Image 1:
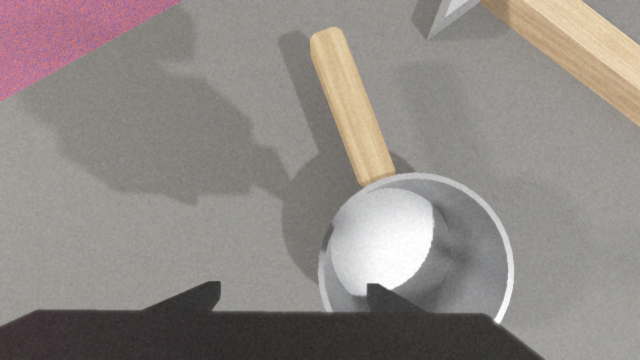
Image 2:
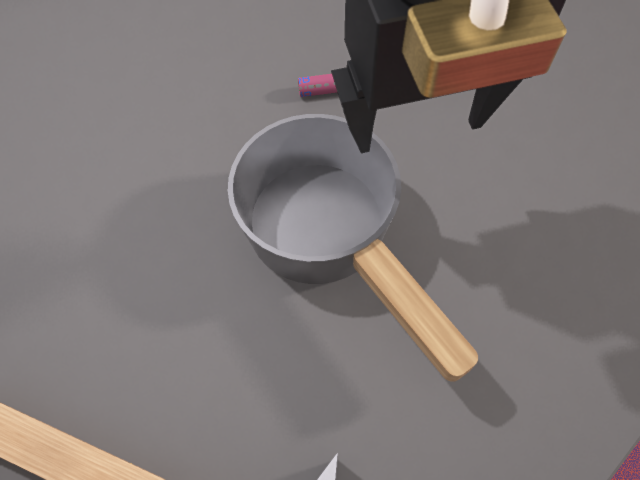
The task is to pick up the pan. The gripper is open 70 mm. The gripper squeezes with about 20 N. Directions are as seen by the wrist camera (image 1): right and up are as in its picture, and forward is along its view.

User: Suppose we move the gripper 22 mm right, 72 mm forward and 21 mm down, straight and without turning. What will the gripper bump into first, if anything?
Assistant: Nothing
